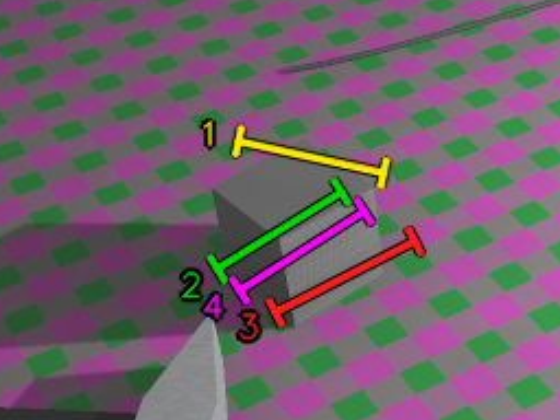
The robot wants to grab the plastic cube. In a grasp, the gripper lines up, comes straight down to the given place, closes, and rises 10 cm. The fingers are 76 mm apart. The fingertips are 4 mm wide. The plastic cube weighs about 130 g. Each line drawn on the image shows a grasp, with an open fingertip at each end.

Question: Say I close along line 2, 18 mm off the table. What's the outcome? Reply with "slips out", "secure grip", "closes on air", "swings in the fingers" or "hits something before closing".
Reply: secure grip
